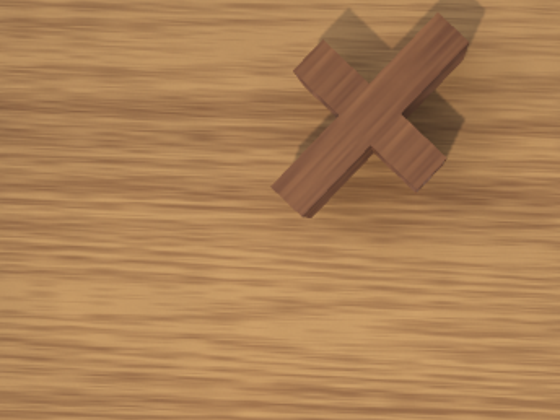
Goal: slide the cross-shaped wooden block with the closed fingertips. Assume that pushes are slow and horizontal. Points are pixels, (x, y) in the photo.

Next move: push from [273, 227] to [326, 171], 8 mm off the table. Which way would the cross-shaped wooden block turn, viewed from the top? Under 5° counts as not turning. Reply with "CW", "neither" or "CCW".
neither
